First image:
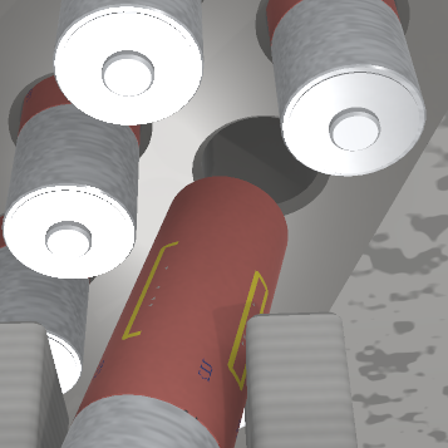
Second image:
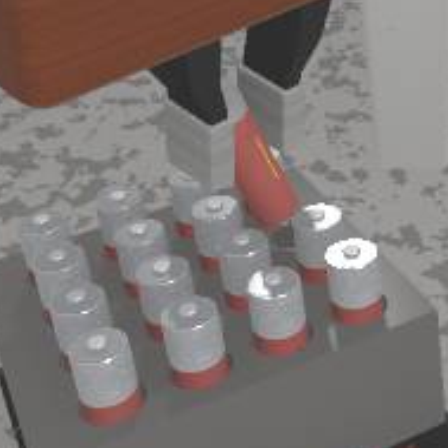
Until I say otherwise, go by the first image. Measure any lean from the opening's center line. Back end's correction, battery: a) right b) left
a
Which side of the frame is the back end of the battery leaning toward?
Left
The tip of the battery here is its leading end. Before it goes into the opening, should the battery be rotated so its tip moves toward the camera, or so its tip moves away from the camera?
It should be rotated so its tip moves toward the camera.
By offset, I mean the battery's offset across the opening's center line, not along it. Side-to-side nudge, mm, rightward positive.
4.6 mm
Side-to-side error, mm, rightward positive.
-4.6 mm
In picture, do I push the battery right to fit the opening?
Yes
